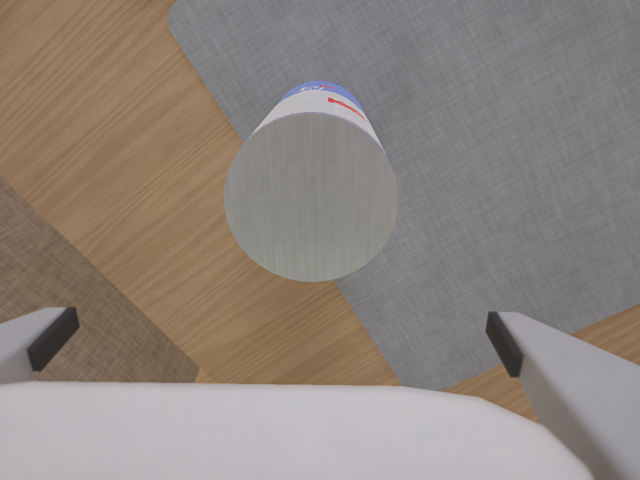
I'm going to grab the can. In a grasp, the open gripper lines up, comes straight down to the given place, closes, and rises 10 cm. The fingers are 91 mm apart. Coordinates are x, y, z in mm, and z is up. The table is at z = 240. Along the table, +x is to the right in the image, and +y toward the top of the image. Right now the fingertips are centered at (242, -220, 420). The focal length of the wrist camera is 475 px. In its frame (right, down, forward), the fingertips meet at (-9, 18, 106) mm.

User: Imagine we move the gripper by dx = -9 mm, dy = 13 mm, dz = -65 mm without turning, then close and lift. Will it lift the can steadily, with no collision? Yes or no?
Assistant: Yes

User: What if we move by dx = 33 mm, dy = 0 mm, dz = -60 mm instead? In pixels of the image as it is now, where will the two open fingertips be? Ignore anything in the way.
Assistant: (259, 223) and (528, 225)

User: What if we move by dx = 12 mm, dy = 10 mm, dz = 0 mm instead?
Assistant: (122, 276) and (547, 280)
